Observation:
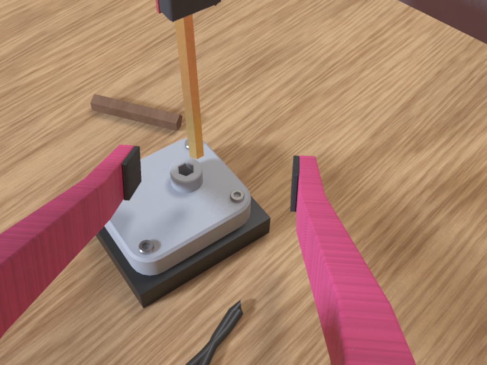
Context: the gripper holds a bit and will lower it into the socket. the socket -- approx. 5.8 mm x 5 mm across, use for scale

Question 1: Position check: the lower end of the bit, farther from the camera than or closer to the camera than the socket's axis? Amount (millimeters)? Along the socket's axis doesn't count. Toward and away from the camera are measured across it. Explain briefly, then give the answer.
Tip at [196, 153], socket at [185, 169]
Gap along the axis ≈ 14.9 mm
Pushed straight in, it lands at [198, 183]
Its miss has a component of 15.4 px closer to the camera
Scale that way ≈ 2.31 px/mm
Offset = 15.4 / 2.31 = 6.7 mm
So: Closer, 6.7 mm

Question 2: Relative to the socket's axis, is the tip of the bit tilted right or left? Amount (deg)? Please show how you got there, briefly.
Tip at [196, 153]
30 mm back along its center line: [189, 79]
If it were straight, that would be at [191, 81]
The difference has a component of 1.4 px left
At about 3.7 px/mm, that's 1.4 / 3.7 = 0.4 mm
Its top leans asin(0.4 / 30) = 1° that way, so its tip points right
So: Right, 1°

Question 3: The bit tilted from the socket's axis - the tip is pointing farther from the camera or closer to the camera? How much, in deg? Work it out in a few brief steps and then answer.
If it were straight, the bit would be seen about 41° from end-on
It's seen about 43° from end-on
Its top leans 43 - 41 = 2° farther from the camera, so its tip points closer to the camera
So: Closer, 2°

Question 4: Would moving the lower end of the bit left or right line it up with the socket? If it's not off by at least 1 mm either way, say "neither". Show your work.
Tip at [196, 153], socket at [185, 169]
Gap along the axis ≈ 14.9 mm
Pushed straight in, it lands at [198, 183]
Its miss has a component of 11.8 px right
Scale that way ≈ 2.99 px/mm
Offset = 11.8 / 2.99 = 3.9 mm
So: Left
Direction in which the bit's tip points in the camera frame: [0.00, 0.64, 0.77]
